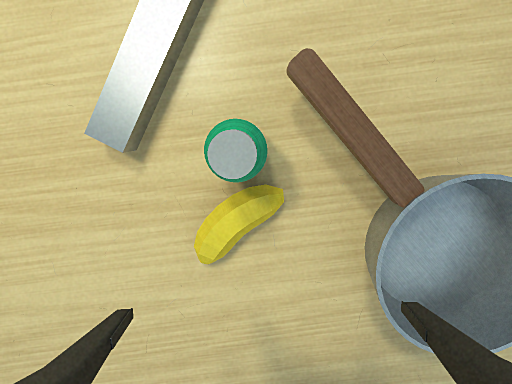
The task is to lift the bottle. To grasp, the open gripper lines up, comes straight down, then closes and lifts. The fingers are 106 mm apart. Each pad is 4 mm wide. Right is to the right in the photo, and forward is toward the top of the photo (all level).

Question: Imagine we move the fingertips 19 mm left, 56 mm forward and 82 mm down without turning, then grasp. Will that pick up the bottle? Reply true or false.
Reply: true

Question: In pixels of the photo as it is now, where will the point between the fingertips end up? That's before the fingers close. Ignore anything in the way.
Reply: (231, 152)

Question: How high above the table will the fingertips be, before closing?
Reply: 91 mm

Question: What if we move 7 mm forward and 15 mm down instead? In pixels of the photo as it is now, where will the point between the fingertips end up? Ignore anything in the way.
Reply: (265, 276)

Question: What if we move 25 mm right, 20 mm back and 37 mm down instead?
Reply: (313, 306)

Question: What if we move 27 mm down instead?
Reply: (264, 279)
